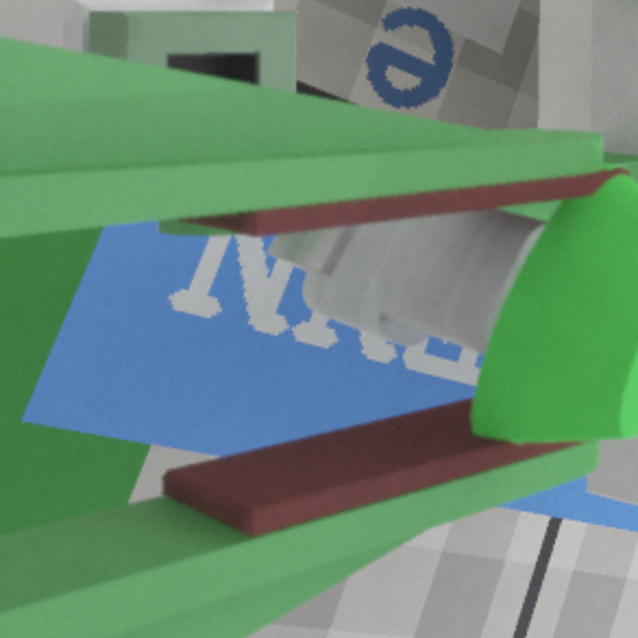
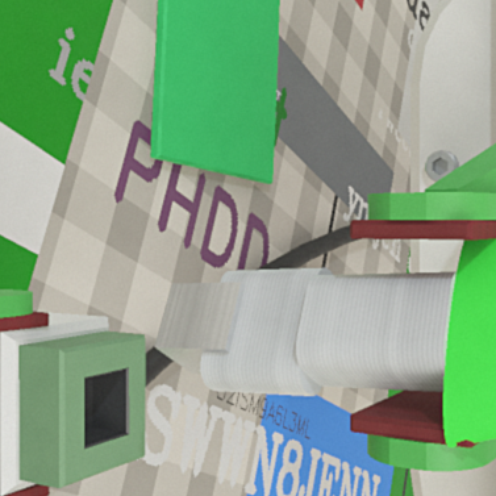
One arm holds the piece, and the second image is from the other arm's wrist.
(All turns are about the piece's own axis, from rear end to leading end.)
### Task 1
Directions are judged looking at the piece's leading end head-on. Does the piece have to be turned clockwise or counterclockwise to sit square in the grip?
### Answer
clockwise
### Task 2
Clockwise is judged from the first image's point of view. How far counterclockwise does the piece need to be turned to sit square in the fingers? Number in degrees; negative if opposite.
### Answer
30
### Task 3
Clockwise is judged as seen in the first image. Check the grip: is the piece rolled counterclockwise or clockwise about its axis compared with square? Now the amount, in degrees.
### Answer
30° clockwise
